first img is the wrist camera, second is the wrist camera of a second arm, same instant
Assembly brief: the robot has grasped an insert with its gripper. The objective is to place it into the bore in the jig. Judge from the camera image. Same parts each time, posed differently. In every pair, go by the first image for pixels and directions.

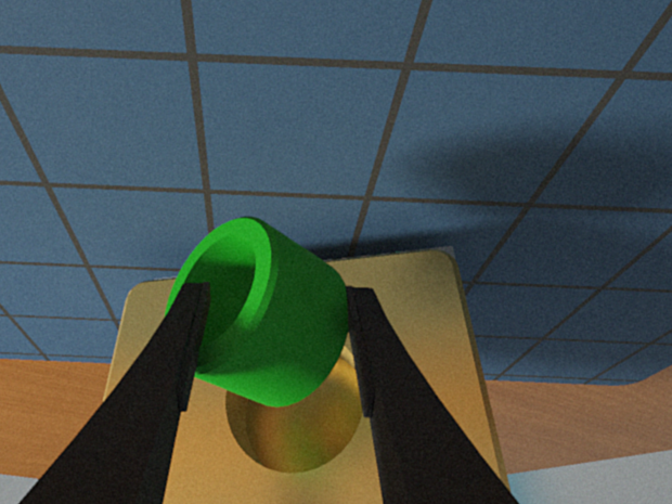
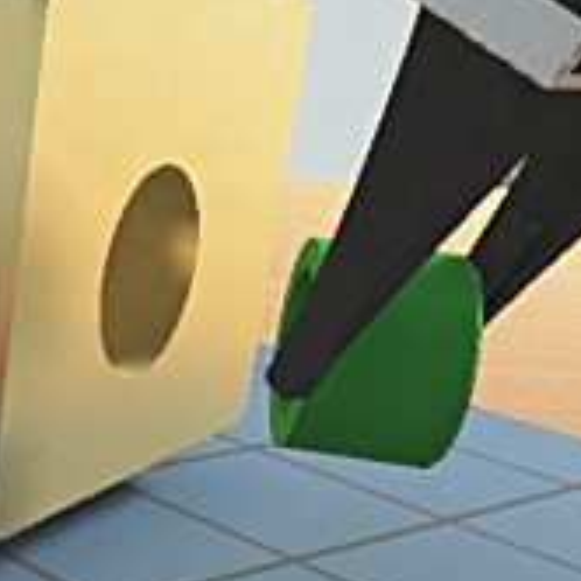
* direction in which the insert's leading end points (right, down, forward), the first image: [0.69, 0.49, 0.53]

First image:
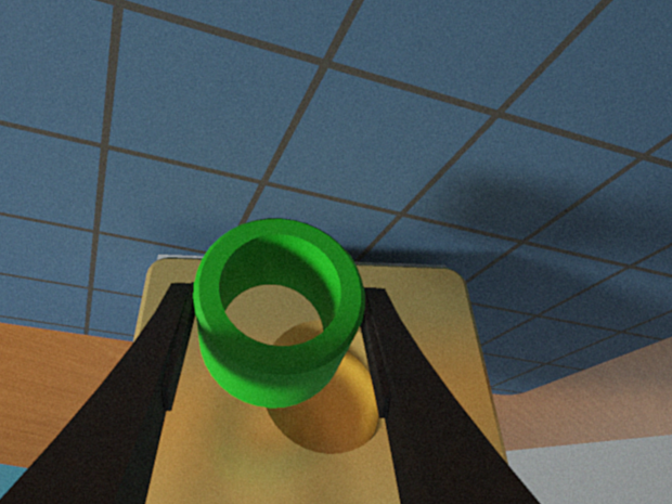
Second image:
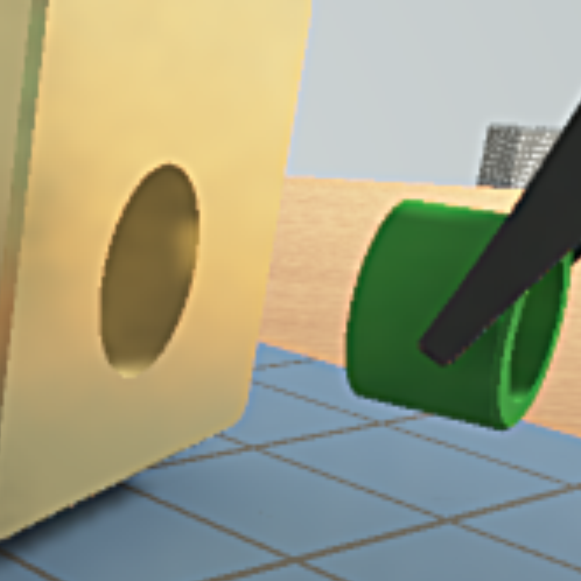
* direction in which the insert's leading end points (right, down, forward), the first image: [-0.06, 0.61, 0.79]

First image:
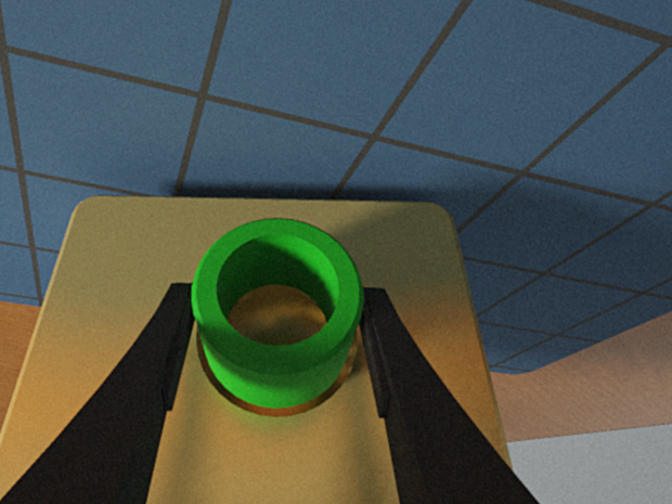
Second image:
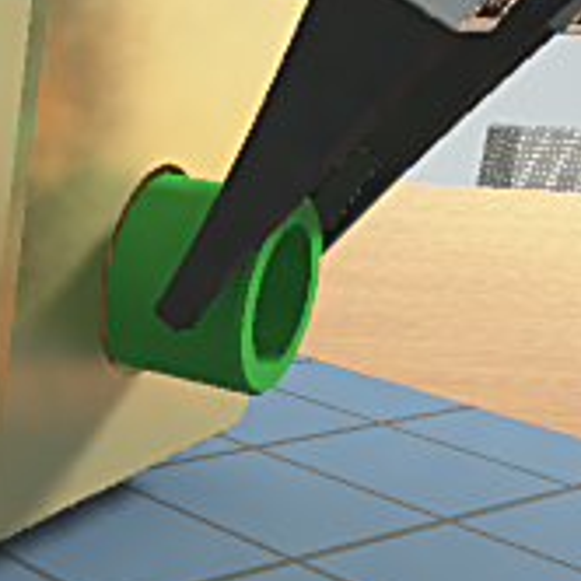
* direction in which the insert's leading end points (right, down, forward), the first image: [0.01, 0.61, 0.79]

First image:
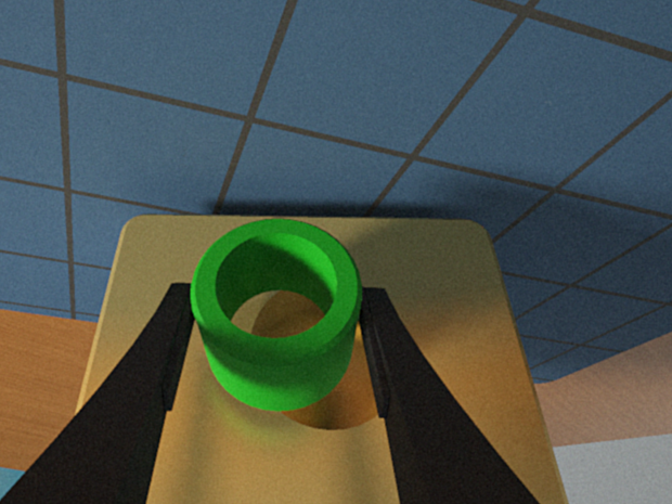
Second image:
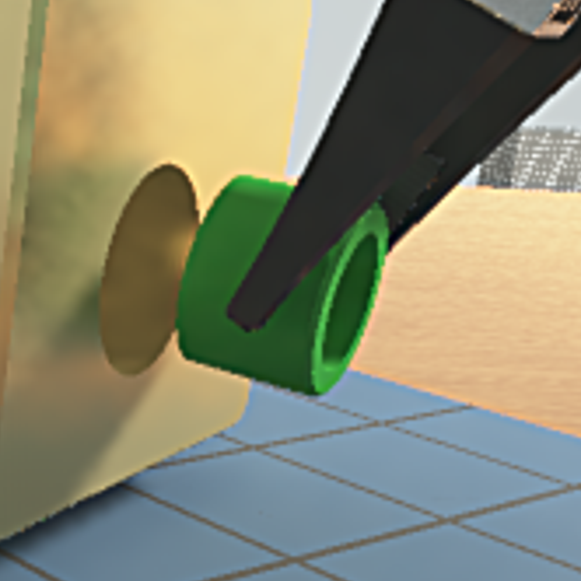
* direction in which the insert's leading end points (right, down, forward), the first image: [0.05, 0.67, 0.74]

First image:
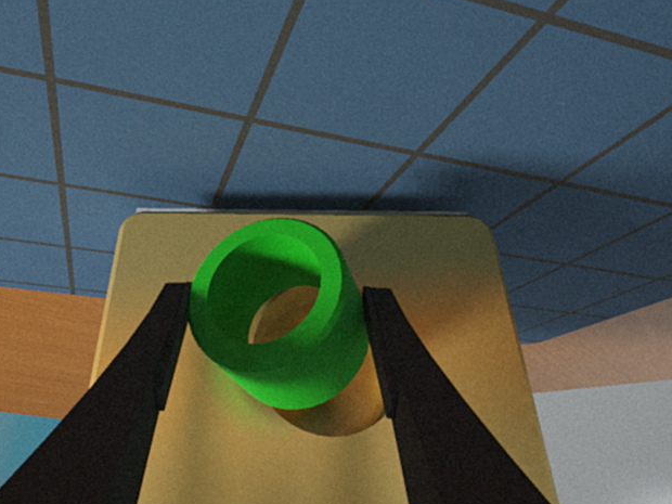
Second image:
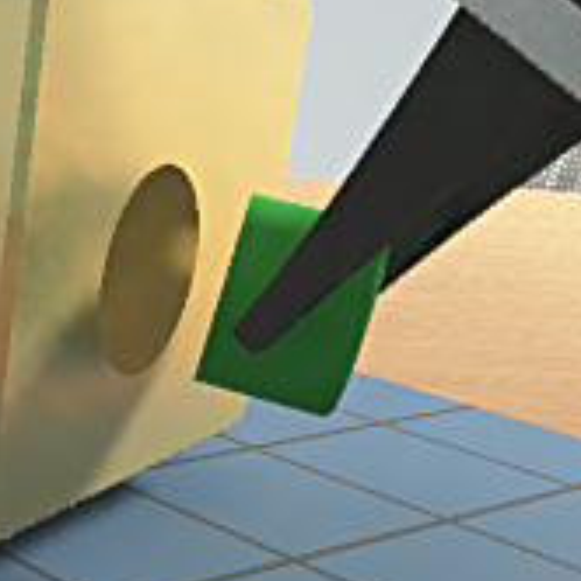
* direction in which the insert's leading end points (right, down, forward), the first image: [0.34, 0.61, 0.72]

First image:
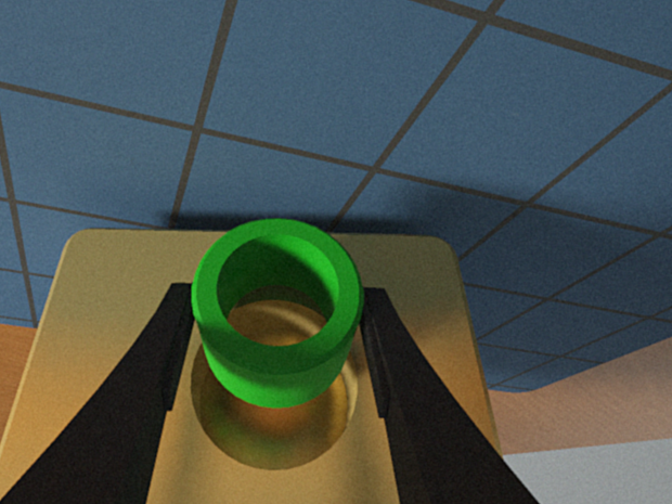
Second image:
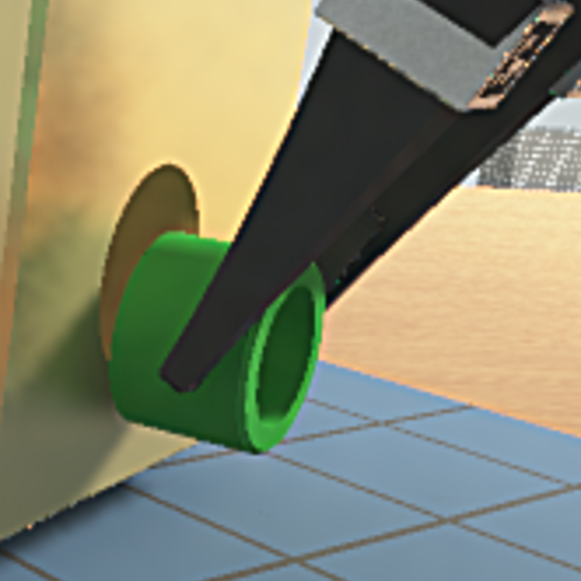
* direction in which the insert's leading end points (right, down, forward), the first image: [0.01, 0.61, 0.79]
